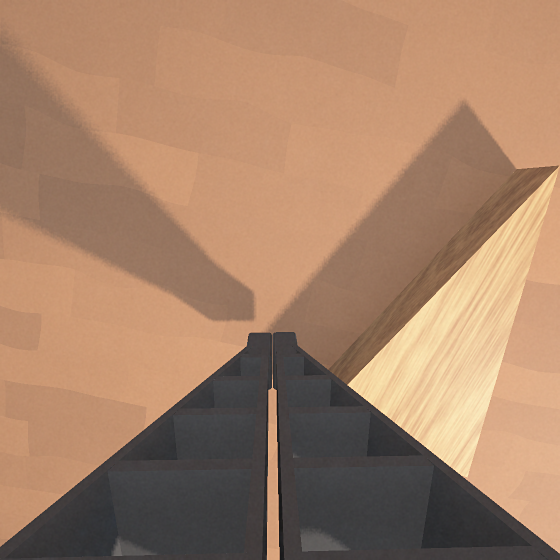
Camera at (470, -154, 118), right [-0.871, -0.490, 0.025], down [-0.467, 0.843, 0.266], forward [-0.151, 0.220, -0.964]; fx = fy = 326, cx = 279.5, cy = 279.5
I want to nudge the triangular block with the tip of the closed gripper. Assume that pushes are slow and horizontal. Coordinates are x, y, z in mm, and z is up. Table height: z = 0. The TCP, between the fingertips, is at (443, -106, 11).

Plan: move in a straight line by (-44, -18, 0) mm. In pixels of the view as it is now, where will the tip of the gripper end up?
(400, 361)

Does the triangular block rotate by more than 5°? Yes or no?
Yes
